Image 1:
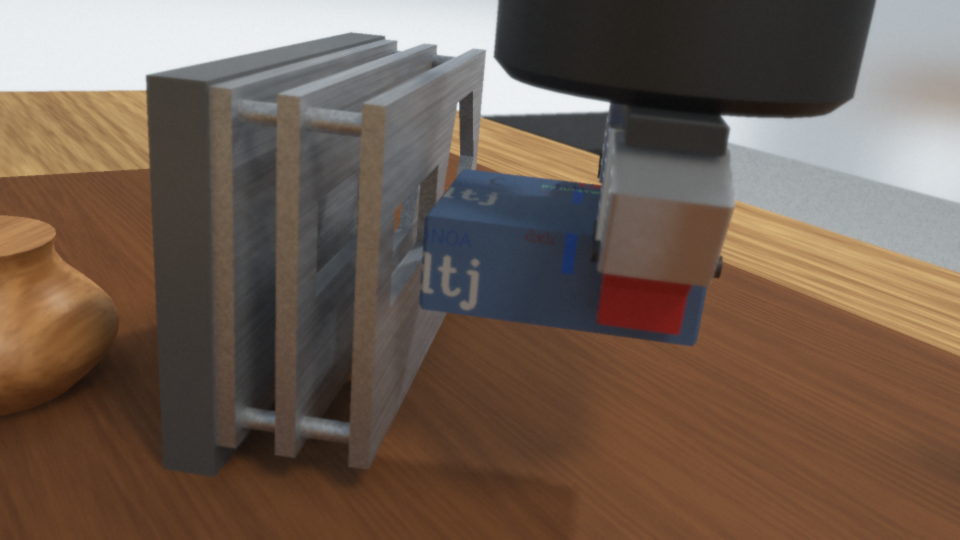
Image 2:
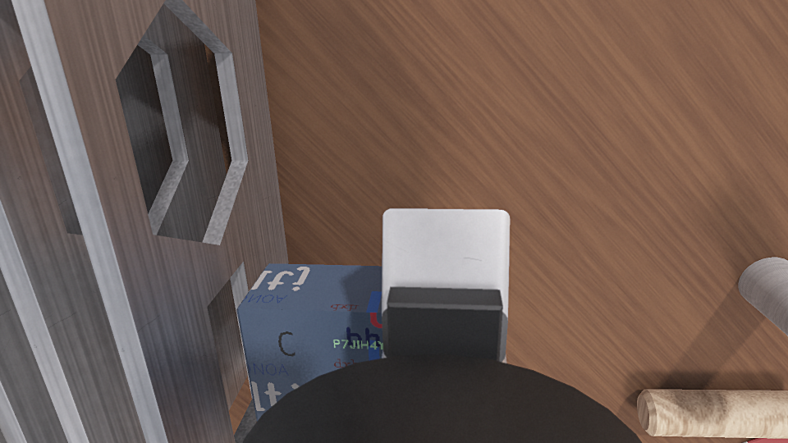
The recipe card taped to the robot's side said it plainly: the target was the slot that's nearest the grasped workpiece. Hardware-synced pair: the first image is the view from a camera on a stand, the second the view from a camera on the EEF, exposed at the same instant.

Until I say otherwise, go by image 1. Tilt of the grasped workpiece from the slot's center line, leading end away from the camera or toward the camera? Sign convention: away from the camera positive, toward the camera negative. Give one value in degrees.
0

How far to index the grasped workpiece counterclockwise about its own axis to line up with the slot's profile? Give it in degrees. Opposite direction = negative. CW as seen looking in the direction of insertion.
0

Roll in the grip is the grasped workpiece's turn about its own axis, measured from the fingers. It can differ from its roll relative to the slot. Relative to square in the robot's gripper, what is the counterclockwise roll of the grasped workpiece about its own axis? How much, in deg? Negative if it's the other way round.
0
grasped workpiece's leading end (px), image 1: [441, 232]
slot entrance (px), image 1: [416, 229]
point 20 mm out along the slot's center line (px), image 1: [492, 238]
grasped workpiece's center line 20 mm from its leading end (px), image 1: [518, 242]
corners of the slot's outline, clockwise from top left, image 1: [438, 164], [432, 243], [389, 306], [395, 210]
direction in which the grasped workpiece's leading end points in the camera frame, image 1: [-0.99, -0.13, 0.11]
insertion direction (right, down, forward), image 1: [-0.99, -0.13, 0.11]
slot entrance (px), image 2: [241, 360]
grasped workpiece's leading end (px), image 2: [264, 361]
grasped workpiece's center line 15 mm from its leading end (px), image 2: [316, 363]
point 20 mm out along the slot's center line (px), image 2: [310, 363]
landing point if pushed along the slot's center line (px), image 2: [241, 360]
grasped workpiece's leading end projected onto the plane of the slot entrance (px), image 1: [416, 229]
